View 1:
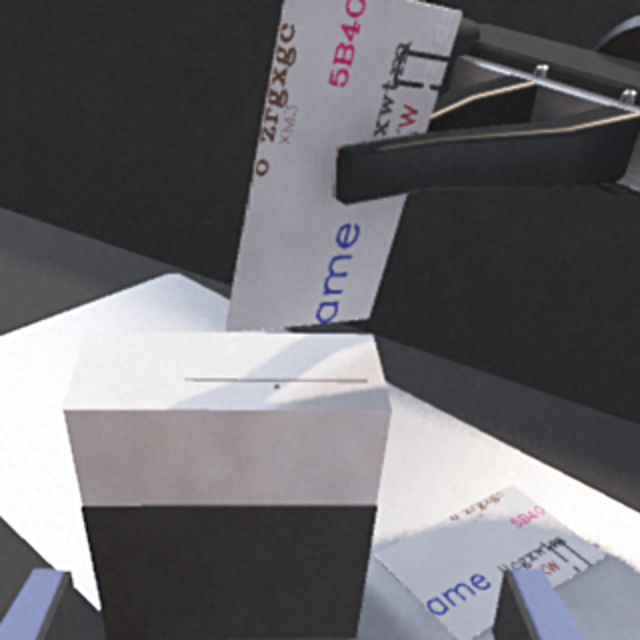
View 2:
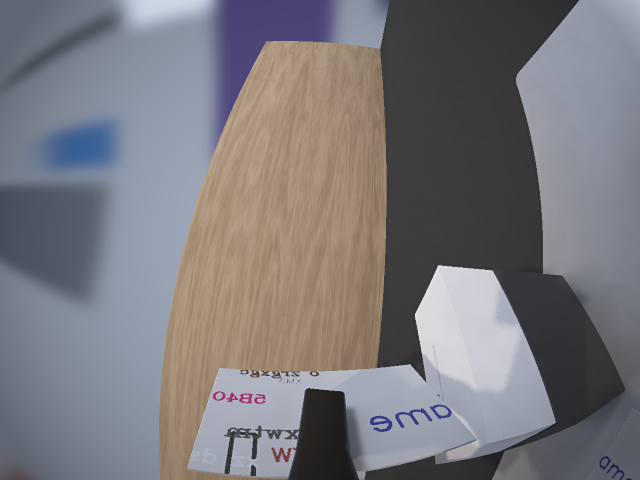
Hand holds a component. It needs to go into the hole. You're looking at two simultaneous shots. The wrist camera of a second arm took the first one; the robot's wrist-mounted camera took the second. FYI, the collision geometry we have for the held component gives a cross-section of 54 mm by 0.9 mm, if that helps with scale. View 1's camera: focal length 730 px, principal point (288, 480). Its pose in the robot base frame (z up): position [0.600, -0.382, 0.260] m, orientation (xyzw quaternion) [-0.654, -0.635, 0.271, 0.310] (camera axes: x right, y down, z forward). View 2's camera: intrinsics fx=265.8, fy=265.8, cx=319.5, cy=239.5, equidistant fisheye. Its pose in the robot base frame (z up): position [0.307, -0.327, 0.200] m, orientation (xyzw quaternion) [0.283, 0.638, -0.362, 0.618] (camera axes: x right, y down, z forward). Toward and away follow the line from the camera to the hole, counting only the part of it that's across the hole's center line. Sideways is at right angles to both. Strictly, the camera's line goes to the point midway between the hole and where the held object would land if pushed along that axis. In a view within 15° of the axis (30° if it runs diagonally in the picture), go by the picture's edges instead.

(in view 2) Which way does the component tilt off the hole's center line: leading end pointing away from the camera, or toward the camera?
away
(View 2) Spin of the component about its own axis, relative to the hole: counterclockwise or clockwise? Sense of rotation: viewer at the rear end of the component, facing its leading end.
counterclockwise
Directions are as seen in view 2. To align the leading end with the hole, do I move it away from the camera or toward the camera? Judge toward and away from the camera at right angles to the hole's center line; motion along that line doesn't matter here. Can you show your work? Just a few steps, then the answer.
View 2: leading end at (438, 397), hole at (441, 393)
View 1: leading end at (301, 325), hole at (276, 380)
Let g be the gap along the axis, d the offset away from view 2's camera, and s the offset downward in view 2
s ≈ 1.7 mm
In view 2 it looks 1.3 mm out along the axis: 0.89 g + 0.45 d = 1.3
In view 1 it looks 16.9 mm out along the axis: 0.83 g - 0.53 d - 0.17 s = 16.9
Solving: g = 10.0 mm, d = -16.8 mm
Answer: away
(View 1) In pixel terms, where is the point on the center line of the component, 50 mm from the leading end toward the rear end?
(343, 154)
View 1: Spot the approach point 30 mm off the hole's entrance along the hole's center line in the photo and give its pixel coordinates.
(279, 287)
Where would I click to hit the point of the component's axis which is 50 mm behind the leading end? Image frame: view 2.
(311, 414)
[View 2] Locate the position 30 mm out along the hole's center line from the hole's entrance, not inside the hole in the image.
(380, 394)
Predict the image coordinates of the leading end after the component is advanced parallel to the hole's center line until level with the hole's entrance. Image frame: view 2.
(460, 395)
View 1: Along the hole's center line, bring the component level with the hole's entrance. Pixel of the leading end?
(299, 353)
